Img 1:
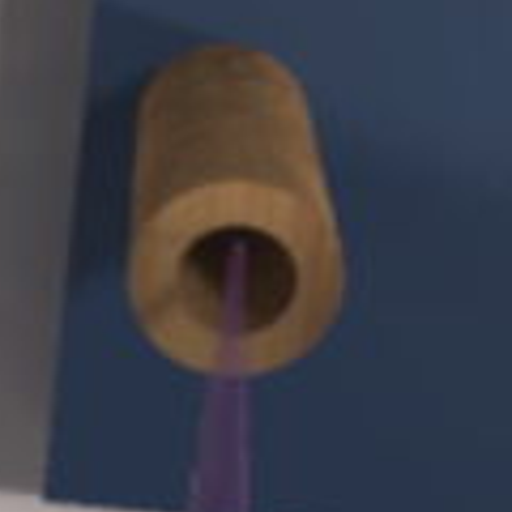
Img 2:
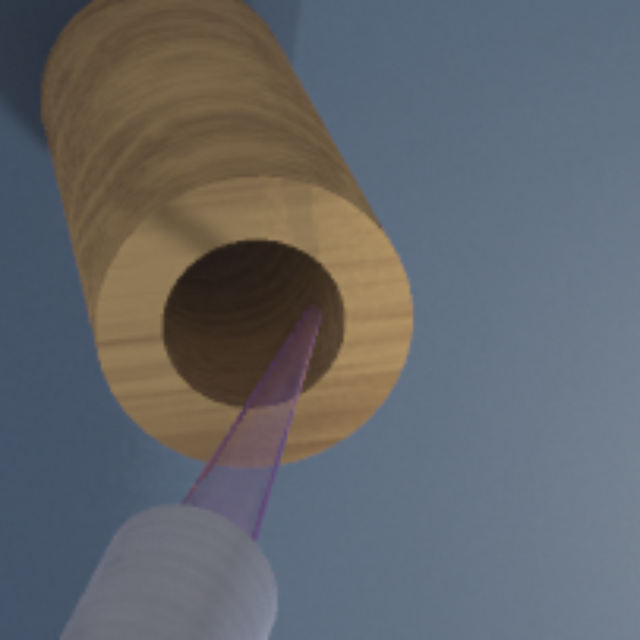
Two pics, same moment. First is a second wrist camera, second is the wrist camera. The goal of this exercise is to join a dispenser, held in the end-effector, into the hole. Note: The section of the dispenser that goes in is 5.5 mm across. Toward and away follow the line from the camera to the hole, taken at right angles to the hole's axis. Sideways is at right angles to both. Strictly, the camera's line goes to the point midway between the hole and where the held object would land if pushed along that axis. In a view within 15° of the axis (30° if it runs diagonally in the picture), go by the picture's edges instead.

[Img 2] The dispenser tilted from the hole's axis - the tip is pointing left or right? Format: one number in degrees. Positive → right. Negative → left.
20

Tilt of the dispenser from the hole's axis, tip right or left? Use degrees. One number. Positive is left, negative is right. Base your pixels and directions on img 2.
-20
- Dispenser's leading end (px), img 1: (236, 245)
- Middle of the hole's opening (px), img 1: (236, 281)
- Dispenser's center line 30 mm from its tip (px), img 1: (220, 487)
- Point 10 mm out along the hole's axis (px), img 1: (239, 325)
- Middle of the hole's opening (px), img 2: (253, 324)
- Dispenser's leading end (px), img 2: (314, 313)
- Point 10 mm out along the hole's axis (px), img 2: (279, 390)
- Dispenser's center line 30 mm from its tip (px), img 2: (218, 523)
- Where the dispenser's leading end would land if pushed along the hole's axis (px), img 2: (313, 310)
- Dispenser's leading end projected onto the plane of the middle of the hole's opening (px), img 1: (236, 243)
